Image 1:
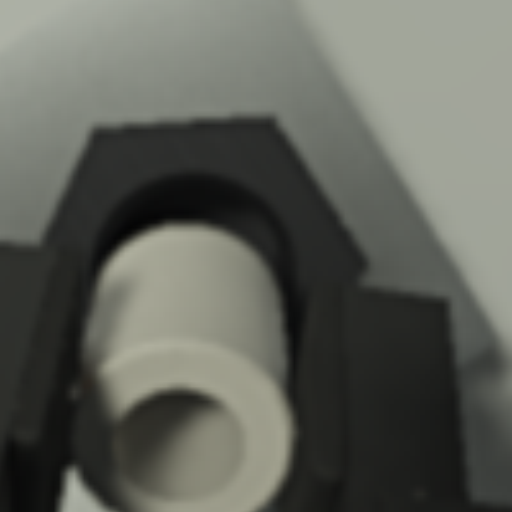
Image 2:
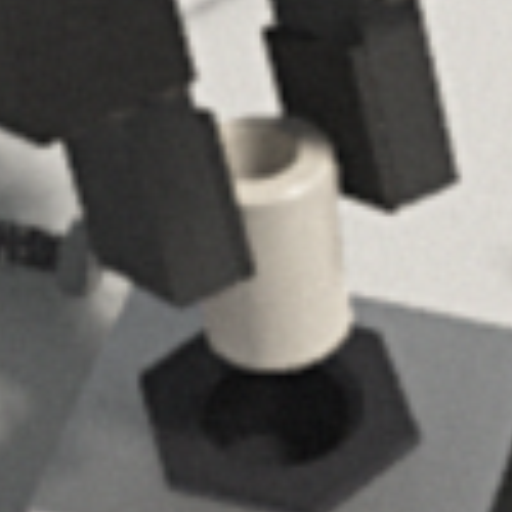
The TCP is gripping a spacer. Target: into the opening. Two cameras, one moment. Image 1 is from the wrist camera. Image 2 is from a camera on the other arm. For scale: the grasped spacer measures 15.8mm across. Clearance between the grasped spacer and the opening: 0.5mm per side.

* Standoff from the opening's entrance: 12.9 mm
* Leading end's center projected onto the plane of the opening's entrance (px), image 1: x=192, y=277
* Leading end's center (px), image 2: x=278, y=320
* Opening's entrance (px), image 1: x=193, y=274
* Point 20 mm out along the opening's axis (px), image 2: x=280, y=277
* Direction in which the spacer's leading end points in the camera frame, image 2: [0.15, 0.74, 0.66]
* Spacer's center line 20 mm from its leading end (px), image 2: x=258, y=174
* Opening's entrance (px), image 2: x=278, y=401
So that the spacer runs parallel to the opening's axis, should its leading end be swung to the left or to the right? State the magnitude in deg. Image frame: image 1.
Right, 1 degree
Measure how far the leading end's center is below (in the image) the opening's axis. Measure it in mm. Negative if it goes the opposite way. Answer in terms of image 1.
+0.3
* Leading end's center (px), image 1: x=187, y=313
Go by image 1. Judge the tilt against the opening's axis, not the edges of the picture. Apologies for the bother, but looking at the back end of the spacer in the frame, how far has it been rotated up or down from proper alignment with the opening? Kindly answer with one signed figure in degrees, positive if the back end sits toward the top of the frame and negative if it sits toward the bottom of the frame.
-9°
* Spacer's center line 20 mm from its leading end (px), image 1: x=180, y=428
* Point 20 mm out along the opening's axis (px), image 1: x=184, y=333
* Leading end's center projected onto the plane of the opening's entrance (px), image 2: x=276, y=399
